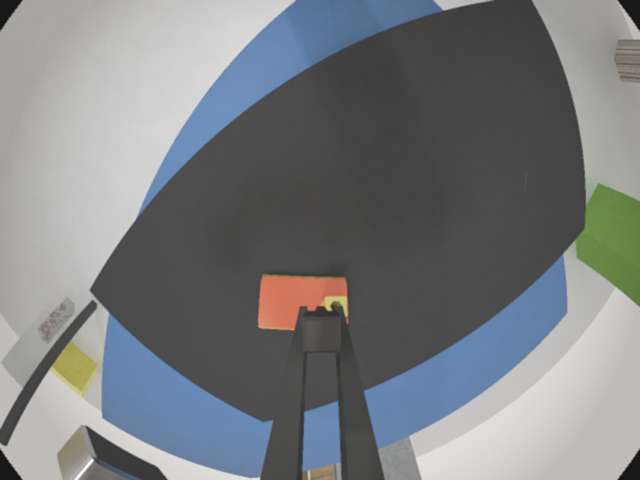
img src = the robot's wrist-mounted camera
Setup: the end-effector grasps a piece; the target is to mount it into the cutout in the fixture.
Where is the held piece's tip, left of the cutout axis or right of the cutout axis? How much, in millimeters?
12.7 mm left
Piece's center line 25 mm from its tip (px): (321, 319)
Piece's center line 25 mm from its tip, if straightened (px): (327, 304)
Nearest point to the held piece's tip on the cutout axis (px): (344, 299)
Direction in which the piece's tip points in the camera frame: [0.00, 0.18, 0.98]
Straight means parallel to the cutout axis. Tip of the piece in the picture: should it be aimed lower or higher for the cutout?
lower
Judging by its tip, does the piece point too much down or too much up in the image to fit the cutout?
up
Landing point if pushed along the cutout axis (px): (316, 317)
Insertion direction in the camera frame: [-0.10, 0.42, 0.90]
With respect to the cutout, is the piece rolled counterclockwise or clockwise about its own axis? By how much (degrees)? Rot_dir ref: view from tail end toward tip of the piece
1° counterclockwise
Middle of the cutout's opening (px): (336, 306)
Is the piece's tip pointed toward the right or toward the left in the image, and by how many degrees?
Toward the right, 6°
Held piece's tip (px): (321, 312)
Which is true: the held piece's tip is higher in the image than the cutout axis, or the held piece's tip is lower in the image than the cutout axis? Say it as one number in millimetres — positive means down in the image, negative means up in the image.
7.2
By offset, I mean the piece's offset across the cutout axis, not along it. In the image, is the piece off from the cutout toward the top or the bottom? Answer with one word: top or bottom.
bottom
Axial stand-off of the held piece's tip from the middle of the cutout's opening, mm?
Can't tell exactly when looking along the axis: about 13 to 29 mm. A look from the side would settle it.
